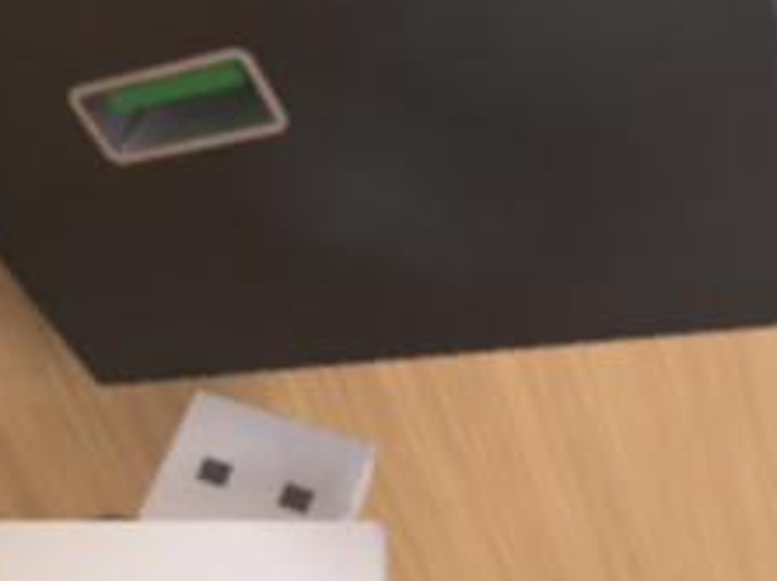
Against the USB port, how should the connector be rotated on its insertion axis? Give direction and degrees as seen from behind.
Anticlockwise 32°
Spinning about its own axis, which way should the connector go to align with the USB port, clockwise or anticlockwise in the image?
It should go anticlockwise.
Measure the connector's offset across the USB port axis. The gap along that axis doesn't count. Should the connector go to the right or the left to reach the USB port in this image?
The left
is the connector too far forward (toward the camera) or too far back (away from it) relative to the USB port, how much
too far back, 13 mm
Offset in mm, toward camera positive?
-13 mm
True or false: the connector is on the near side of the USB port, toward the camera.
False
